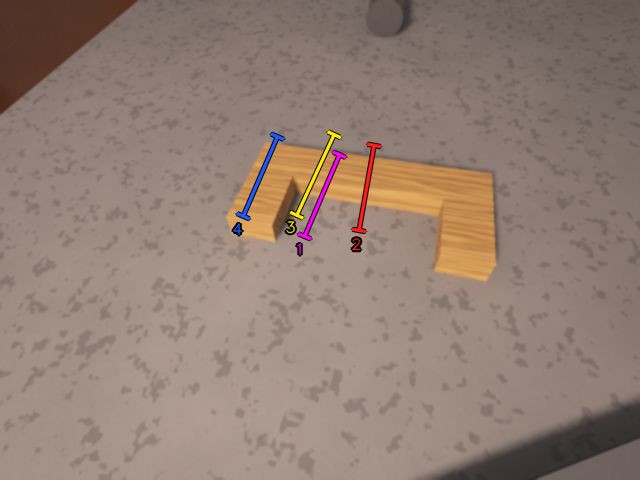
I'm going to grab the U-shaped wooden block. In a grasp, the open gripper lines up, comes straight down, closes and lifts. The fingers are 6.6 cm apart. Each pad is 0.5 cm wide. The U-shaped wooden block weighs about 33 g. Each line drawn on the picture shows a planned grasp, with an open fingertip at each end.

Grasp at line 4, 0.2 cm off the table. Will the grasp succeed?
No
